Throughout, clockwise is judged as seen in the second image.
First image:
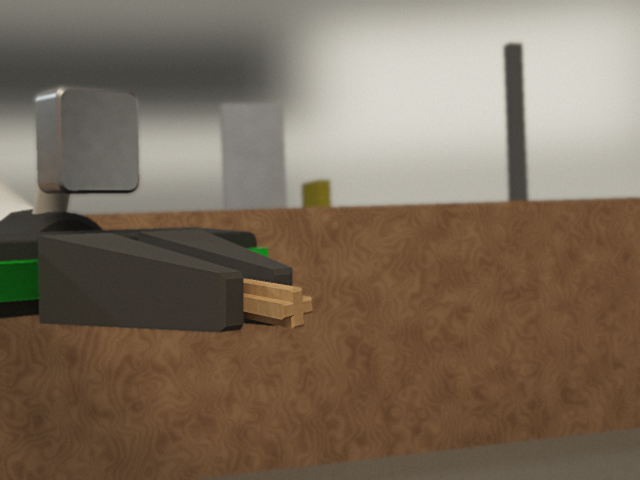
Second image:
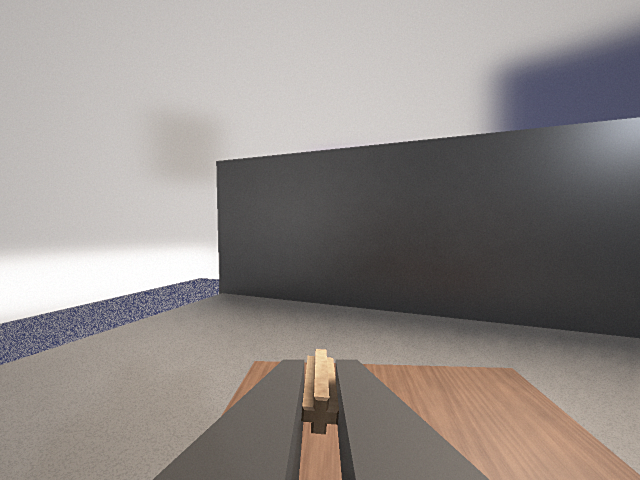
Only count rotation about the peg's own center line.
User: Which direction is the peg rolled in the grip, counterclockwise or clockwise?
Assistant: Clockwise
